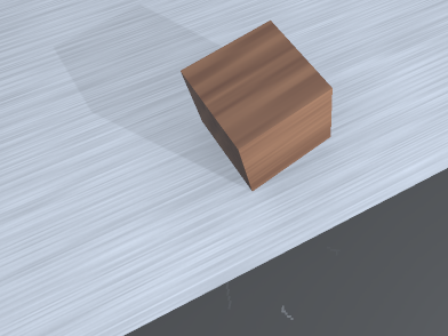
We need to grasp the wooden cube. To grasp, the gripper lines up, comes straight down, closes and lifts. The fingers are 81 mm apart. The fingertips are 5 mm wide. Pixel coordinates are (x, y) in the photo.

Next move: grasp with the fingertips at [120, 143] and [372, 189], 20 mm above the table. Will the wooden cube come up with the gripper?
No.
